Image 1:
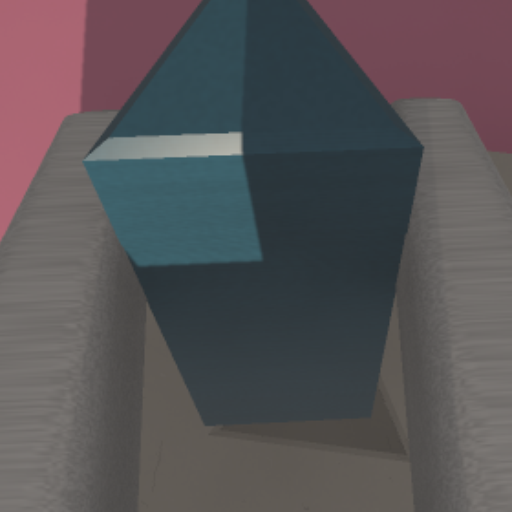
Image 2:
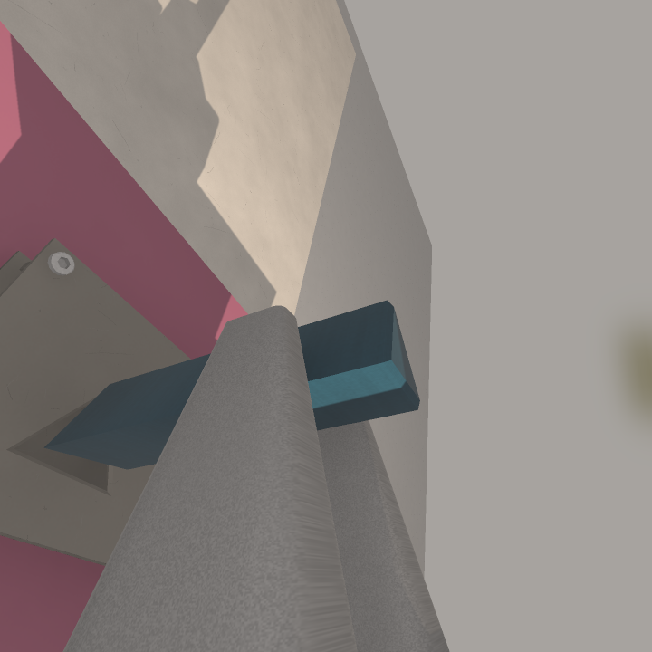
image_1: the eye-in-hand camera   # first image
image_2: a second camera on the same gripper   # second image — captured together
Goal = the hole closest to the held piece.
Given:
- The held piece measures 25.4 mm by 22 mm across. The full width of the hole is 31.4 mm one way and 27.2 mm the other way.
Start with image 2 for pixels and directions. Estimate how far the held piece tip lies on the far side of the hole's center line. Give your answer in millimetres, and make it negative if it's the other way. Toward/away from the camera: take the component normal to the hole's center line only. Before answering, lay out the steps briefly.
Tip at [93, 433], hole at [84, 441]
Gap along the axis ≈ 10.5 mm
Pushed straight in, it lands at [70, 433]
Its miss has a component of 15.3 px closer to the camera
Scale that way ≈ 3.36 px/mm
Offset = 15.3 / 3.36 = 4.6 mm
So: -4.6
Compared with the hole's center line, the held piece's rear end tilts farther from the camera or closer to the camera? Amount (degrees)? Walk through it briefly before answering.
If it were straight, the held piece would be seen about 34° from end-on
It's seen about 39° from end-on
Its rear end leans 39 - 34 = 5° farther from the camera, so its tip points closer to the camera
So: 5° farther
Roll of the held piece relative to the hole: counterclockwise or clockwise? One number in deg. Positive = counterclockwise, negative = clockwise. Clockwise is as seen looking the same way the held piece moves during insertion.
10
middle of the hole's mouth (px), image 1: [320, 385]
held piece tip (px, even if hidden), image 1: [287, 375]
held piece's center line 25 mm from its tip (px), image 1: [281, 324]
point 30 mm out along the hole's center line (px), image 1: [316, 371]
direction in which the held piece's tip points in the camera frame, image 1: [-0.01, 0.55, 0.84]
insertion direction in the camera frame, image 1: [0.01, 0.38, 0.93]
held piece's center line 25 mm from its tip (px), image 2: [163, 415]
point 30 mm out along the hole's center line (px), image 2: [155, 443]
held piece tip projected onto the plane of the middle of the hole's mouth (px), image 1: [290, 379]
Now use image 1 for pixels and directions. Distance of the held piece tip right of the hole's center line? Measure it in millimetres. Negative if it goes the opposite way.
-5.0
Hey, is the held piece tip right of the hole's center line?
no
